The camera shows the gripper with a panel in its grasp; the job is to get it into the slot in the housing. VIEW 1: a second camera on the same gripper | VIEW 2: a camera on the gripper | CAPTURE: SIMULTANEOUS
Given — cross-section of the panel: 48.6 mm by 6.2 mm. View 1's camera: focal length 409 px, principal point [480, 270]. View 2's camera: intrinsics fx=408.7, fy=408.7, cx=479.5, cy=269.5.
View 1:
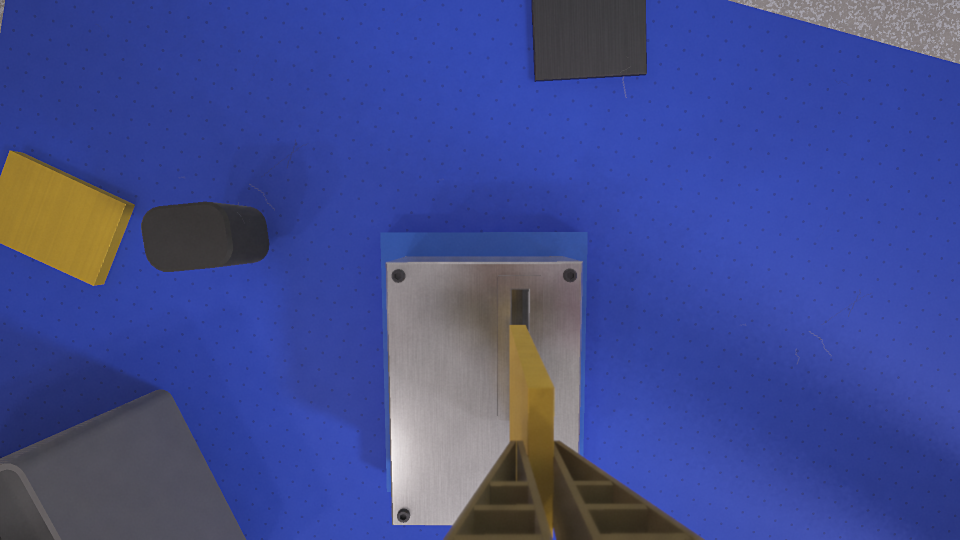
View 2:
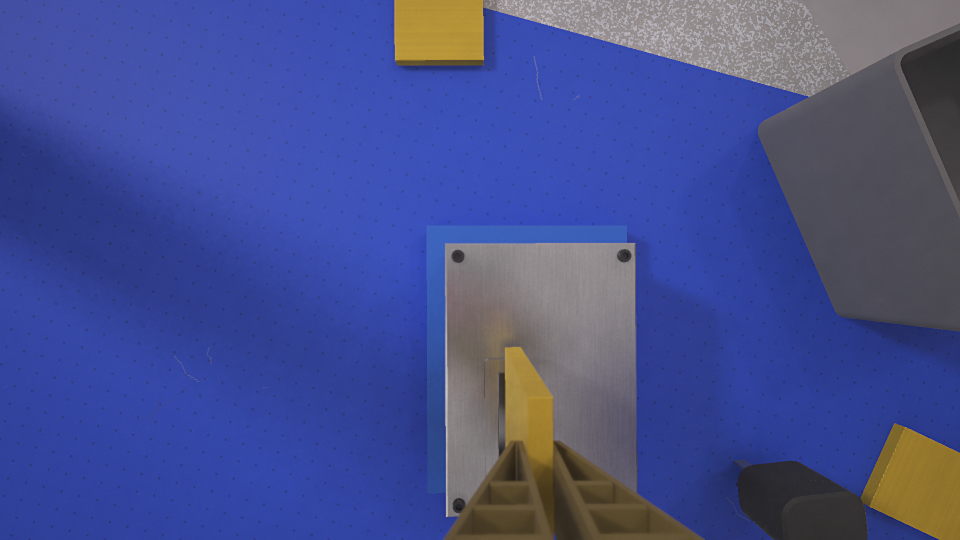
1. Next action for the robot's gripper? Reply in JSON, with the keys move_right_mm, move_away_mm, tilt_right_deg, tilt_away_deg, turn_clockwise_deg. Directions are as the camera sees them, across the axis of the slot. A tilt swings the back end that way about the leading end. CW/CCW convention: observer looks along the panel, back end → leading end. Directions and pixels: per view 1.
{"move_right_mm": 4.8, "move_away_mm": -11.8, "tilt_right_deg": 0, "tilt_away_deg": 0, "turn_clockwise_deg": 0}
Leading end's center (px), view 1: [517, 385]
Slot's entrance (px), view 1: [520, 348]
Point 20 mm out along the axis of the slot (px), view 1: [524, 364]
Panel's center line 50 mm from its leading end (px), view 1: [532, 451]
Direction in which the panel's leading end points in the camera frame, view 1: [0.01, -0.09, 1.00]
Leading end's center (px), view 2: [513, 408]
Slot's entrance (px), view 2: [507, 432]
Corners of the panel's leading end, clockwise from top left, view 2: [505, 347], [520, 347], [521, 469], [505, 469]
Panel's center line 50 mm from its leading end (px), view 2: [531, 467]
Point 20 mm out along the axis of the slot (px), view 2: [512, 454]
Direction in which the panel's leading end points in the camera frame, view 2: [-0.02, 0.01, 1.00]
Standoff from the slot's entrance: 7.1 mm
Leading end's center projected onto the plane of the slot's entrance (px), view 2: [511, 402]
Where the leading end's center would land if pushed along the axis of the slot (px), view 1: [515, 378]
